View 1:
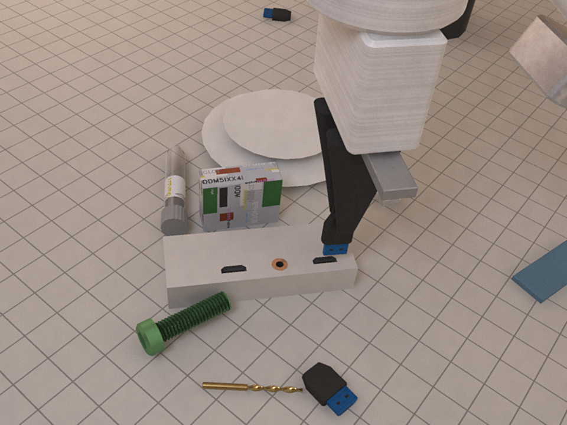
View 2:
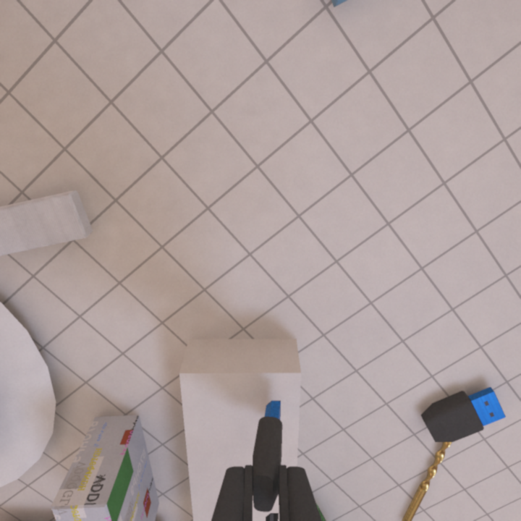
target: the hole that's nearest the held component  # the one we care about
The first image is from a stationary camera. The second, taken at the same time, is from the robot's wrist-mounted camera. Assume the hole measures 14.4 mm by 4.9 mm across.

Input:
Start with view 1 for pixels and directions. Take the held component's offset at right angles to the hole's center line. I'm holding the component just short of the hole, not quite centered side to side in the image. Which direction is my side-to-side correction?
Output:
Leftward.
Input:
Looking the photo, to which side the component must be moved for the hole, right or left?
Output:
Left
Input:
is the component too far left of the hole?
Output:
no
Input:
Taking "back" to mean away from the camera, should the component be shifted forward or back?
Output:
forward
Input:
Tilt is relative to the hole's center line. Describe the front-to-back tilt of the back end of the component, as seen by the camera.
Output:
Leaning away from the camera
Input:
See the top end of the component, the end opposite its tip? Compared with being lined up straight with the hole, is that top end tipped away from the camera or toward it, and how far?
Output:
Away from the camera, 7.2 degrees.
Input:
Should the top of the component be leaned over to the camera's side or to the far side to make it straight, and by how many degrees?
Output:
To the camera's side, 7.2 degrees.
